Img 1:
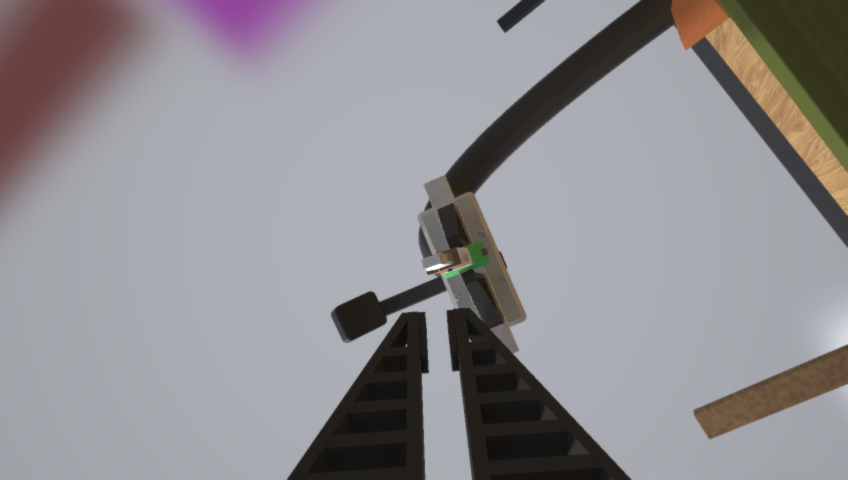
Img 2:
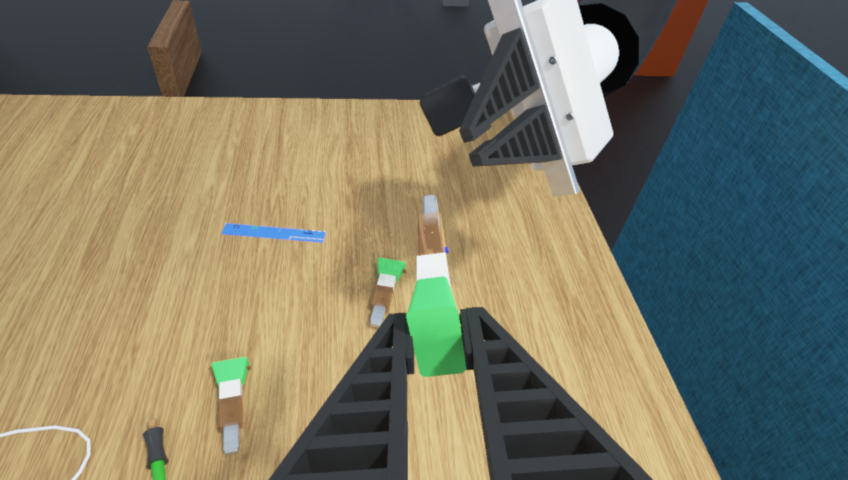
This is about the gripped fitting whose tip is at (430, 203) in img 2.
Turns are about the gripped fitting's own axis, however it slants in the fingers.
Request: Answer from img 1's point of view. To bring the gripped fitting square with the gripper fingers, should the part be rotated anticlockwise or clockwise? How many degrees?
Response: 4° anticlockwise
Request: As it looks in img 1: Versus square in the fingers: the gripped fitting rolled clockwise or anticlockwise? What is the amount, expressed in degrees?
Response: 4° clockwise
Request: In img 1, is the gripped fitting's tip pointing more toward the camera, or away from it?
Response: Toward
